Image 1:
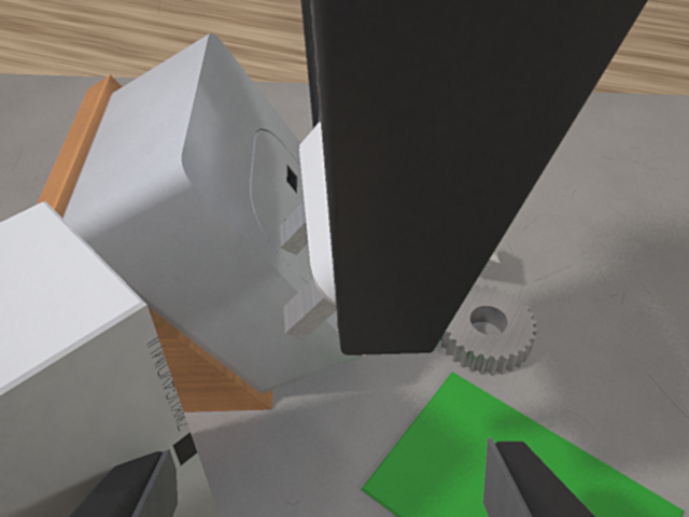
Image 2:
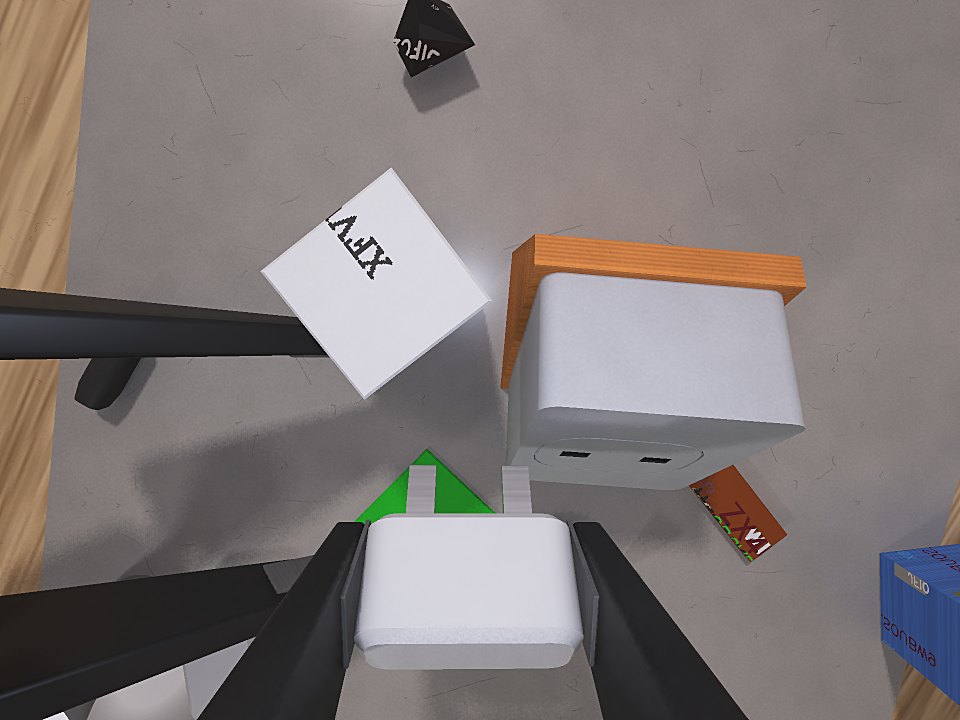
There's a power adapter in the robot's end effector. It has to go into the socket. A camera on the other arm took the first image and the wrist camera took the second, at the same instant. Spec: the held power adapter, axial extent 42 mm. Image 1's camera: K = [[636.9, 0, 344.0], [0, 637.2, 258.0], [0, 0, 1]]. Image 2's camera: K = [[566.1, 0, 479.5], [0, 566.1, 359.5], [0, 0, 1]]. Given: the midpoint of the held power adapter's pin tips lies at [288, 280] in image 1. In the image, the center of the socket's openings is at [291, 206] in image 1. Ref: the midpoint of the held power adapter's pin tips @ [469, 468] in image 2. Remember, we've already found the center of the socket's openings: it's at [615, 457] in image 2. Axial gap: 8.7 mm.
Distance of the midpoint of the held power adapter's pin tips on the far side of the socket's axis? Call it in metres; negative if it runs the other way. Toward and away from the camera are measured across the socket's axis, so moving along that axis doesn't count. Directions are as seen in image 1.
-0.0389
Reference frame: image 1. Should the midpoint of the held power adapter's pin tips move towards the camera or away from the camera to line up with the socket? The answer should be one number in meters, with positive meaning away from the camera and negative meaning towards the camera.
0.0389
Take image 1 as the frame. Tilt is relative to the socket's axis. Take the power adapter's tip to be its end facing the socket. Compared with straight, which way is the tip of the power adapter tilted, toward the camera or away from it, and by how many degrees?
Away from the camera, 11°
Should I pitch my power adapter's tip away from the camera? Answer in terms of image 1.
No.
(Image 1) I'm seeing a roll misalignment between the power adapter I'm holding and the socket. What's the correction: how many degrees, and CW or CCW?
2° CW
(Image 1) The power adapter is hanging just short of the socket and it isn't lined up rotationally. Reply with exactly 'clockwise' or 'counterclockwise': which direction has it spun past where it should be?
counterclockwise
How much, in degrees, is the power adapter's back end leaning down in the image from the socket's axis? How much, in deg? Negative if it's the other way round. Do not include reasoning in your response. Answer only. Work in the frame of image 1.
-18
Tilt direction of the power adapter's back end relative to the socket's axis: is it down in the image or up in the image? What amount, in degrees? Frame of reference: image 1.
Up, 18°
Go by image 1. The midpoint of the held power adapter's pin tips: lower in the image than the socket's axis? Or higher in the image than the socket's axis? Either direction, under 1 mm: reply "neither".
Lower
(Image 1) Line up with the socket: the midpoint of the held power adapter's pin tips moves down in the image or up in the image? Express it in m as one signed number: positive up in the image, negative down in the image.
0.0150
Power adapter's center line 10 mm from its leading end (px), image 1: [319, 250]
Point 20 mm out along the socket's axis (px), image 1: [359, 174]
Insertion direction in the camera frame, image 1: [-0.87, 0.37, 0.34]
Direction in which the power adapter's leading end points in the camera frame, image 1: [-0.63, 0.59, 0.51]
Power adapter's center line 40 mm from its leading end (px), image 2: [469, 644]
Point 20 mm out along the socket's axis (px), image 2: [617, 533]
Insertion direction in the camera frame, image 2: [0.06, -0.92, 0.39]
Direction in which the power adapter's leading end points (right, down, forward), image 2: [-0.01, -0.72, 0.70]
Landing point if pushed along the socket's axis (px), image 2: [471, 433]
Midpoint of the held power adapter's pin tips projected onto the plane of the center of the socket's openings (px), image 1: [252, 296]
